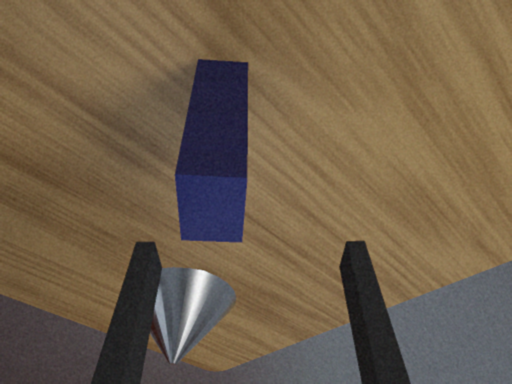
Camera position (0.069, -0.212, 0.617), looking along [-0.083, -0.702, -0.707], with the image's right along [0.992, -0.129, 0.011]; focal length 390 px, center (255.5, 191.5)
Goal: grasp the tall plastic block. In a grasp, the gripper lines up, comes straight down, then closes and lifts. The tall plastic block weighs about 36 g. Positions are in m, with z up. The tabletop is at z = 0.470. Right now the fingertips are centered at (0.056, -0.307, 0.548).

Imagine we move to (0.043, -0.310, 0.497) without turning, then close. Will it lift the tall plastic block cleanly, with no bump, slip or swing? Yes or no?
Yes

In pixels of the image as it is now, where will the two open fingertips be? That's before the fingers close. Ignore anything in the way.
(151, 157) and (289, 157)

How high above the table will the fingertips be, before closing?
0.027 m
